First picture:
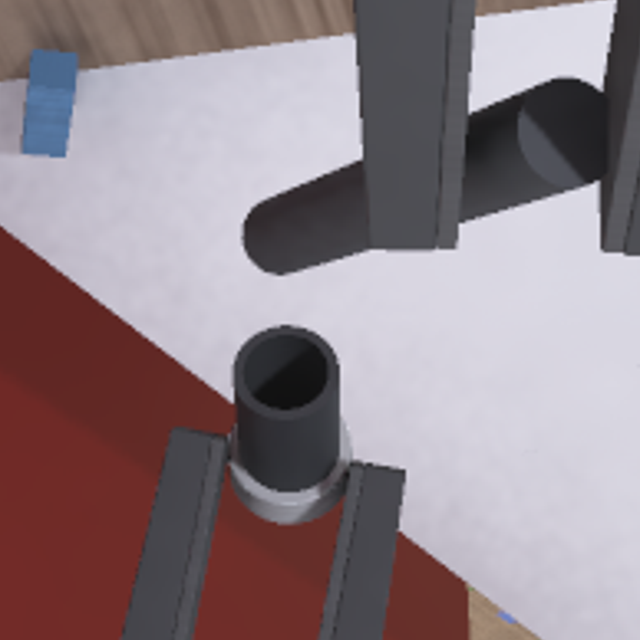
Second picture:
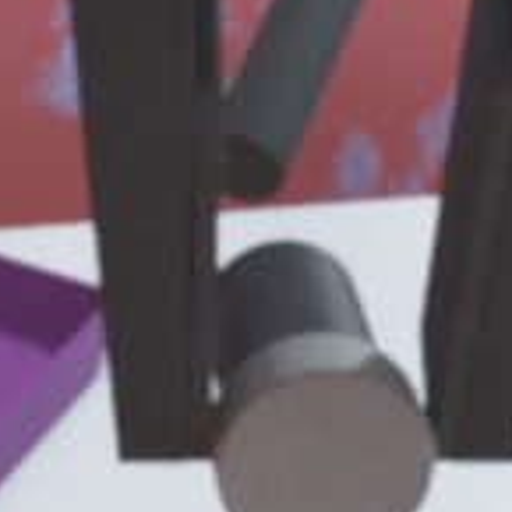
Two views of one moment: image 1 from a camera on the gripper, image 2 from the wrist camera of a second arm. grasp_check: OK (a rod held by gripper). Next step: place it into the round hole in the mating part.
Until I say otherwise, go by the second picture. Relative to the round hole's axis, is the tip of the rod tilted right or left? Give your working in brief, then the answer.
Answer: Tip at (240, 168)
20 mm back along its center line: (302, 32)
If it were straight, that would be at (218, 92)
The difference has a component of 96.4 px right
At about 10.24 px/mm, that's 96.4 / 10.24 = 9.4 mm
Its tail end leans asin(9.4 / 20) = 28° that way, so its tip points left
Final answer: left

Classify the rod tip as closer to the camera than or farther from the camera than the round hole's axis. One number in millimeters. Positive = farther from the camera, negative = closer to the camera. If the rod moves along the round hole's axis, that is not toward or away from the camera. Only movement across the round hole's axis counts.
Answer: 0.0
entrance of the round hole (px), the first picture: (285, 371)
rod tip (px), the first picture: (279, 236)
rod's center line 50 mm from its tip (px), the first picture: (455, 173)
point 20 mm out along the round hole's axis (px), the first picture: (281, 284)
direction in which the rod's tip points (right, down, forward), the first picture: [-0.32, 0.15, 0.94]
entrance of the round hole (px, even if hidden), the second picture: (280, 310)
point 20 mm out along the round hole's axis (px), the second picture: (252, 211)
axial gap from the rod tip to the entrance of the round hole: 29.8 mm
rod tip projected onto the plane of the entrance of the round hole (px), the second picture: (281, 311)
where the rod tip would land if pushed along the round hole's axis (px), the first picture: (286, 371)
